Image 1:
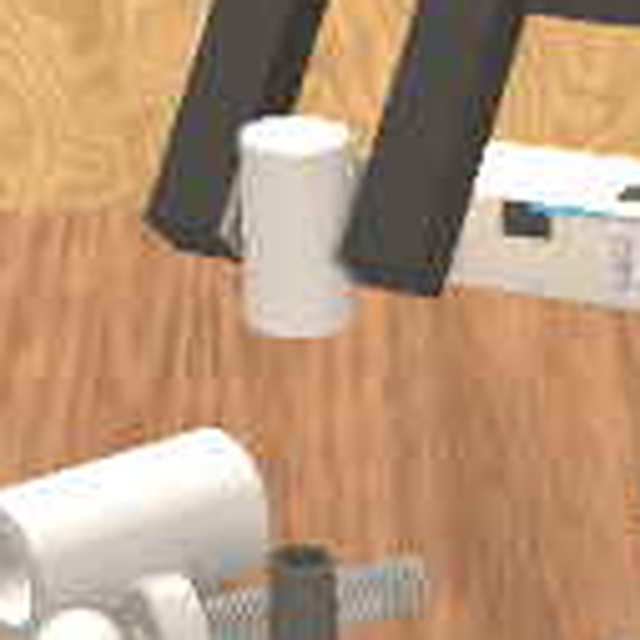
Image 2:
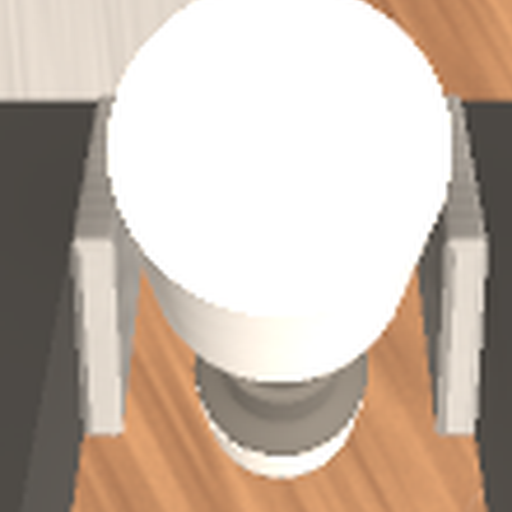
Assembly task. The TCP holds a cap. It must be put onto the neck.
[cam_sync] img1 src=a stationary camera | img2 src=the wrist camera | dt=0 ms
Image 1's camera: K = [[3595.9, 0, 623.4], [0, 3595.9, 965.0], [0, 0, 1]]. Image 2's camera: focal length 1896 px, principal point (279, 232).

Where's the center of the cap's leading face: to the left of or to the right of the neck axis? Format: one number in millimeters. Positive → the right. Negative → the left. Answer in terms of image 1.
+0.3
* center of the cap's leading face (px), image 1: (298, 319)
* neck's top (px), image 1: (301, 558)
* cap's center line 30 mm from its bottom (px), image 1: (295, 142)
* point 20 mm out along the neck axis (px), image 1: (299, 450)
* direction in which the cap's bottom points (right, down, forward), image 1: [-0.03, 0.85, 0.53]
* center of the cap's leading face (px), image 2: (278, 253)
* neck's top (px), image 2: (281, 337)
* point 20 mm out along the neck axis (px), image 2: (281, 304)
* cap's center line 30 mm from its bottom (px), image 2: (279, 151)
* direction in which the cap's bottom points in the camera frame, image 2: [0.00, 0.18, 0.98]
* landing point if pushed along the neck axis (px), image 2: (278, 339)
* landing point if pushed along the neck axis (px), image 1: (303, 558)
